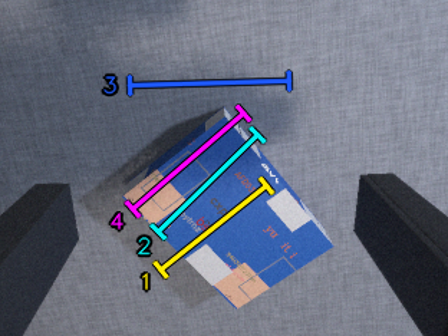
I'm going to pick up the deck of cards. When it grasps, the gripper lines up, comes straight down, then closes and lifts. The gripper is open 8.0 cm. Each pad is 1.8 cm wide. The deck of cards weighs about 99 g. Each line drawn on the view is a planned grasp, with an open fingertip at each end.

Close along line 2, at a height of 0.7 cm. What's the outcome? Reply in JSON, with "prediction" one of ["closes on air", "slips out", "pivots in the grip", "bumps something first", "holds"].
{"prediction": "holds"}
